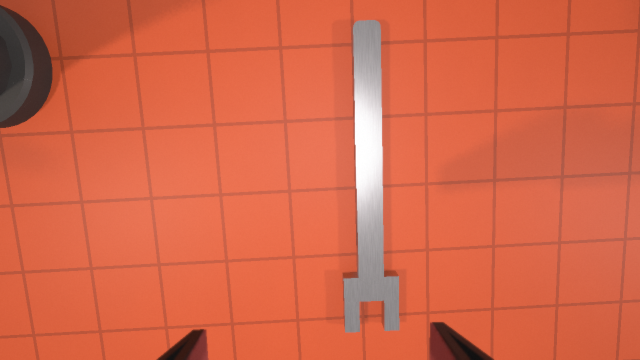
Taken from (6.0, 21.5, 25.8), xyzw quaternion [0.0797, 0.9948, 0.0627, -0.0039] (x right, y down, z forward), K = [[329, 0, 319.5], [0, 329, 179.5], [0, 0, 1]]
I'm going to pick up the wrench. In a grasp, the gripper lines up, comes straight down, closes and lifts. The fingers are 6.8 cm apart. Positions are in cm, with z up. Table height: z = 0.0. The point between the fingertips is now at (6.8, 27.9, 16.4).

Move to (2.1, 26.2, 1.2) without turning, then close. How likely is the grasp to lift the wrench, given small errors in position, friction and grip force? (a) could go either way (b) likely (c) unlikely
a

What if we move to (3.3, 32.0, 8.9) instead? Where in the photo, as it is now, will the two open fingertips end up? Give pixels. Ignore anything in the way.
(329, 322) and (453, 318)

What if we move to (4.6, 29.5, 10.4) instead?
(298, 298) and (436, 294)

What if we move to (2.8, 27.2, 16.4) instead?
(333, 311) and (556, 304)

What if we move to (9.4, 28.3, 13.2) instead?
(172, 322) and (340, 316)

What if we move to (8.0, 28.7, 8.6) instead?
(235, 277) and (360, 273)
